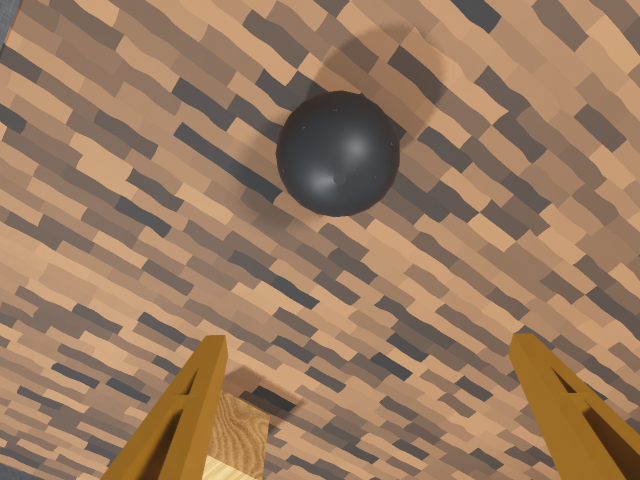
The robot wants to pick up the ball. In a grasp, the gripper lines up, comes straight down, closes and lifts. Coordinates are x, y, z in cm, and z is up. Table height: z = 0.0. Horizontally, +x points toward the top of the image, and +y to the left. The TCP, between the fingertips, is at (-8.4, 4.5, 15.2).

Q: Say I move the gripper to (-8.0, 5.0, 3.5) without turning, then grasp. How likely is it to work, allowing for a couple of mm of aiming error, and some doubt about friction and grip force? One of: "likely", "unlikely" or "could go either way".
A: likely

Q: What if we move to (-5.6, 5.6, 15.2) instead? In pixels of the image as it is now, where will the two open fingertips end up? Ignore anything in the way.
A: (161, 244) and (484, 241)

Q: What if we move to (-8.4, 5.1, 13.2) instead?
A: (216, 294) and (461, 293)
